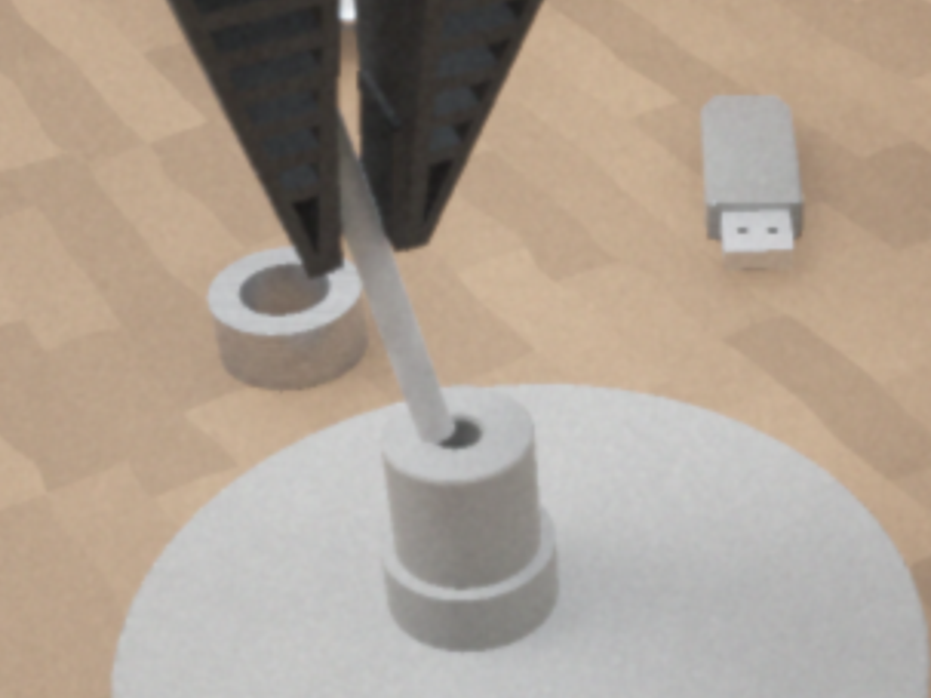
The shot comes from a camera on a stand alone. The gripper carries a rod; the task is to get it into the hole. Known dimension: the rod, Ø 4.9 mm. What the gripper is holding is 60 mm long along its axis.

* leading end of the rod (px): [437, 433]
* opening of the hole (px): [457, 431]
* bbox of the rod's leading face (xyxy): [419, 422, 455, 444]
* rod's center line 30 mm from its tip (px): [363, 230]
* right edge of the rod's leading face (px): [455, 428]
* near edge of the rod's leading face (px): [437, 443]
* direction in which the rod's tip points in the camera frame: [0.24, 0.78, 0.58]
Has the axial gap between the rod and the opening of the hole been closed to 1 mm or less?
yes
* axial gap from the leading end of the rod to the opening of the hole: 0.7 mm
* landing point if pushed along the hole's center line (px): [437, 437]
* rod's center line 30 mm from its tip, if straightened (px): [415, 237]
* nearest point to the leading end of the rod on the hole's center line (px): [456, 427]
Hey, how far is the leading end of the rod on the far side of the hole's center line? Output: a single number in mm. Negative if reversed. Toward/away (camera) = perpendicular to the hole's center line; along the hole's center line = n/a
-0.9
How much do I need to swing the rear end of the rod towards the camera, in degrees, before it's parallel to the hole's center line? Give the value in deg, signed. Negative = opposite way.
8
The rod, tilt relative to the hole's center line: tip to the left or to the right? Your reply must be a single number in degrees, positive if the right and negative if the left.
12
